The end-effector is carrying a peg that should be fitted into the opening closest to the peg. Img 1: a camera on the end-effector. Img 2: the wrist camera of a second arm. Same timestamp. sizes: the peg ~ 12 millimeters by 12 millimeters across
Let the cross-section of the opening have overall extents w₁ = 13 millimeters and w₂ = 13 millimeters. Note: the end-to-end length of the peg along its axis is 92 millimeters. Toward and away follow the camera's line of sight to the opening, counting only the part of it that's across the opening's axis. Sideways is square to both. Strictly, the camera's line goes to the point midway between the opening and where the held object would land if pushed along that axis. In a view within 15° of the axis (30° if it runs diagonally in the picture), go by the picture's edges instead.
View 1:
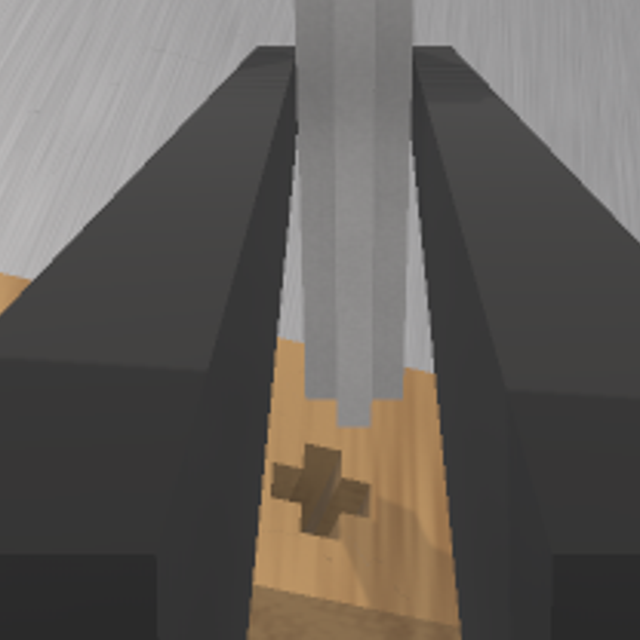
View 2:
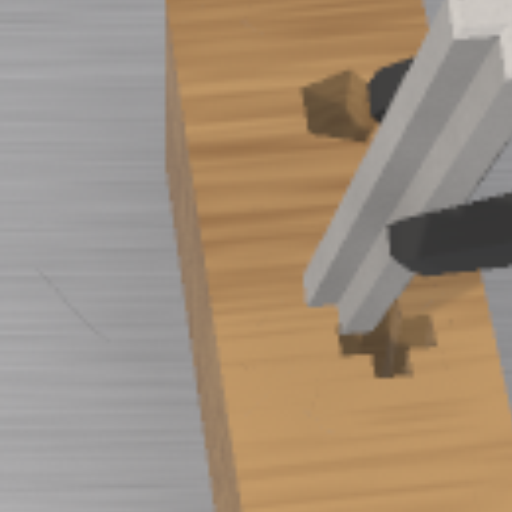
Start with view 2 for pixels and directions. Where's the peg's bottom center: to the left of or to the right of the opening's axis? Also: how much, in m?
Left, 0.006 m
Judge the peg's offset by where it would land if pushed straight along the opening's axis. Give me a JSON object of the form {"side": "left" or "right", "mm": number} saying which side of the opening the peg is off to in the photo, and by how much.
{"side": "left", "mm": 6}
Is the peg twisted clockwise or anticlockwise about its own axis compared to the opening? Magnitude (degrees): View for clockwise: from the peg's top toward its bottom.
Anticlockwise, 1 degree
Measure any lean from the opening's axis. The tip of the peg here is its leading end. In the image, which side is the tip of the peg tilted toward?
Left
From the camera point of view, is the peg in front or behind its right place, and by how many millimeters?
In front, 1 mm
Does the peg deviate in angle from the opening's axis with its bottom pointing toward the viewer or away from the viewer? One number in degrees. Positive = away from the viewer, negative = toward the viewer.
+16
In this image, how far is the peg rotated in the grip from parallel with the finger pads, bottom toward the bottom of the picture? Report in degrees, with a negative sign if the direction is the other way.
0
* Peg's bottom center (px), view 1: (354, 389)
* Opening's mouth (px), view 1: (321, 490)
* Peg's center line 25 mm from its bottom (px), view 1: (354, 247)
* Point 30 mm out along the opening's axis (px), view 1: (398, 329)
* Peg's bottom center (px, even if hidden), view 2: (349, 289)
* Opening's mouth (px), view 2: (386, 335)
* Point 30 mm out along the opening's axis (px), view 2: (410, 206)
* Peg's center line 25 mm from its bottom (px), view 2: (383, 233)
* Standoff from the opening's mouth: 0.012 m
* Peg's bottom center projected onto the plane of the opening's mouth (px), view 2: (342, 338)
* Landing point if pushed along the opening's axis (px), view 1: (325, 451)
